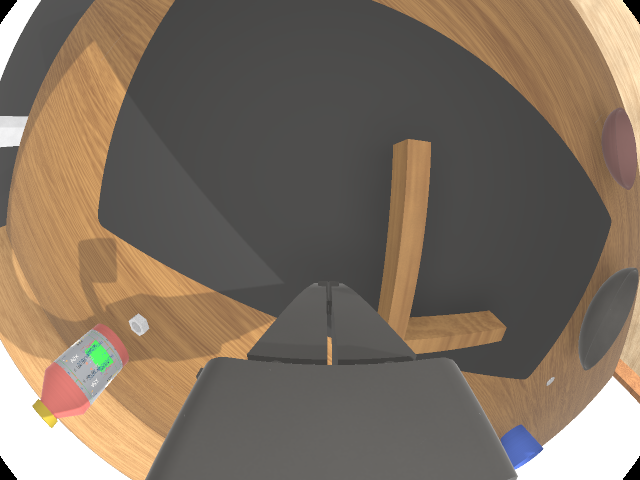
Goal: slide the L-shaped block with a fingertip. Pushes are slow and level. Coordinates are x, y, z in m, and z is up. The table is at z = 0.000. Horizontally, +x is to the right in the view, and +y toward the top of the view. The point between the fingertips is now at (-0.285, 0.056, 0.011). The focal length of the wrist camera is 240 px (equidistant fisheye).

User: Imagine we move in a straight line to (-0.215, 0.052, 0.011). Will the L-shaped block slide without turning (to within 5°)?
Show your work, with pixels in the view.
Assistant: The push goes from (328, 287) to (424, 290).
In the view, it goes mostly right.
The center of mass is at (426, 291).
The push's line passes through the center of mass.
Pushing right, through the center of mass, slides it with almost no turn.
Answer: Yes
